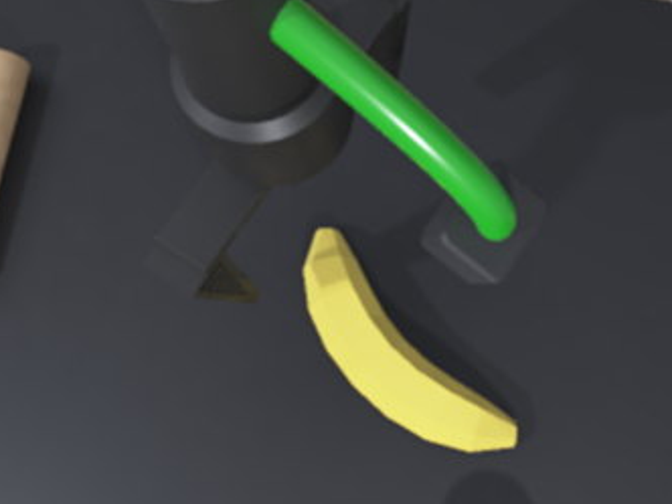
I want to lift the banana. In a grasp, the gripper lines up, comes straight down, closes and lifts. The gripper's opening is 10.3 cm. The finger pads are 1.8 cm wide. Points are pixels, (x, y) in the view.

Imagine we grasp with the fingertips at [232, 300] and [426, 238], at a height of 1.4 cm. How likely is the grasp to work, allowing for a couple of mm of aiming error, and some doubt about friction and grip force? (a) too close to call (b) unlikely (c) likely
a
